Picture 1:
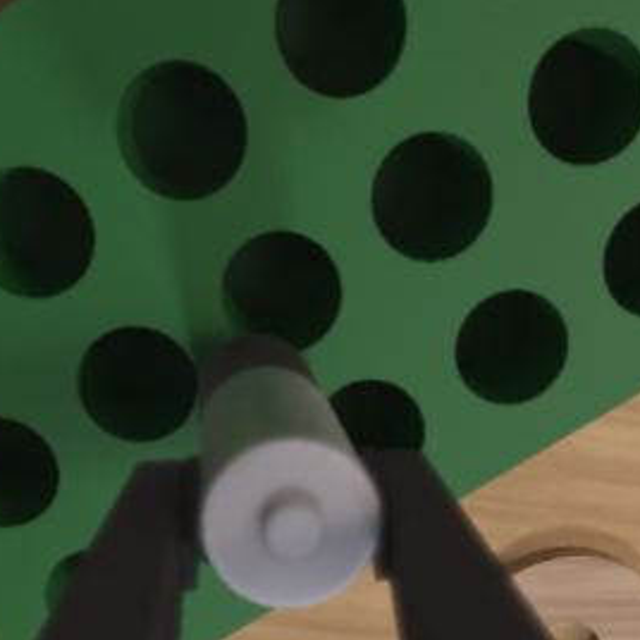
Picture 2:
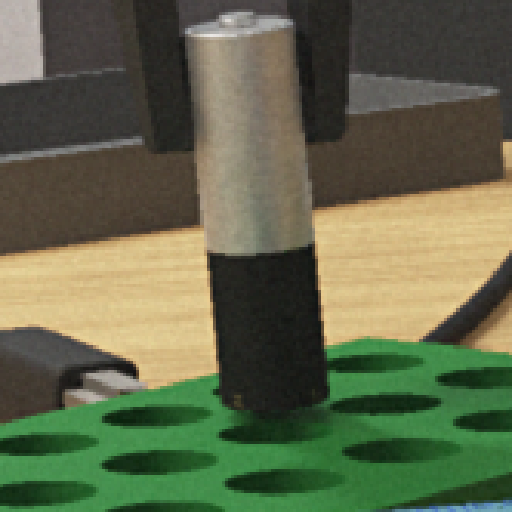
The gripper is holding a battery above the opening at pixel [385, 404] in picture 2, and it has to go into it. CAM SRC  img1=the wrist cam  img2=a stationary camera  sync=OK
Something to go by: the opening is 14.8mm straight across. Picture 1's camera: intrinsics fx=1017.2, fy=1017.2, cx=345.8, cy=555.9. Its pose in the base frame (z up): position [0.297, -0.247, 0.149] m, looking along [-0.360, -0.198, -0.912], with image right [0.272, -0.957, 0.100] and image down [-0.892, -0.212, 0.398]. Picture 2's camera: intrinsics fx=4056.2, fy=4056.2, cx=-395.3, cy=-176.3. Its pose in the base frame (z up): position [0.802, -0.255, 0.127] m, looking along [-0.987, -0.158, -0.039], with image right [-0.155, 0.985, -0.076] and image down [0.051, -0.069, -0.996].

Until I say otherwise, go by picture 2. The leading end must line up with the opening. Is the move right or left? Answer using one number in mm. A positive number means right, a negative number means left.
14
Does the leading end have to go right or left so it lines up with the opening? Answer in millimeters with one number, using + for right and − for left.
14
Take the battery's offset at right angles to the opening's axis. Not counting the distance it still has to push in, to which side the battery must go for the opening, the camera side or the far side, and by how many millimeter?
To the far side, 4 mm.
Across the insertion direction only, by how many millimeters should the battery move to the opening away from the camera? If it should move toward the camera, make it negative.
+4 mm
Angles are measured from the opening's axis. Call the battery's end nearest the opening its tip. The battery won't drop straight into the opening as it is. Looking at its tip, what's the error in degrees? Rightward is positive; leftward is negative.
+2°
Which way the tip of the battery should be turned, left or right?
It should be turned to the left.
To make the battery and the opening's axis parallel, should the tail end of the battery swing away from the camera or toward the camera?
Away
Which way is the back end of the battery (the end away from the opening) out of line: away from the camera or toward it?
Toward it
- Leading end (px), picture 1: (256, 391)
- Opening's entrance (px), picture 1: (137, 385)
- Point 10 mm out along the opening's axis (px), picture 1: (130, 406)
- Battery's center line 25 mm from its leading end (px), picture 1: (270, 444)
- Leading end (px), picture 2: (275, 401)
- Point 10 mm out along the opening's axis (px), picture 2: (380, 329)
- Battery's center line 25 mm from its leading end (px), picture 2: (256, 213)
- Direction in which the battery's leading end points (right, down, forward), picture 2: [0.11, 0.99, 0.08]
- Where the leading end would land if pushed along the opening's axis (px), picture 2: (276, 414)
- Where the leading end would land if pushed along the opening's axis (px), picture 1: (255, 387)
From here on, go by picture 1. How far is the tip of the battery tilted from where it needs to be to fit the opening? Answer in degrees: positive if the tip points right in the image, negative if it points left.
-2°
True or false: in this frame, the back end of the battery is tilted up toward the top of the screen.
True
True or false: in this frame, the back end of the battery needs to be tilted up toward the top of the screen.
False
